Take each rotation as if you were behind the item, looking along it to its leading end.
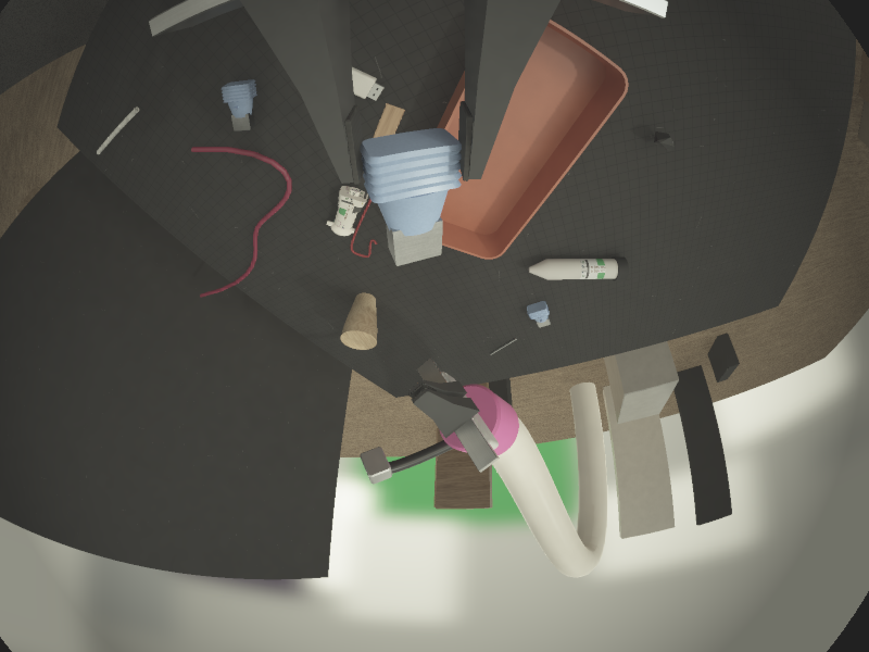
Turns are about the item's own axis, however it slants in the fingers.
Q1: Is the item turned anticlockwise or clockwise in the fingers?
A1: Anticlockwise
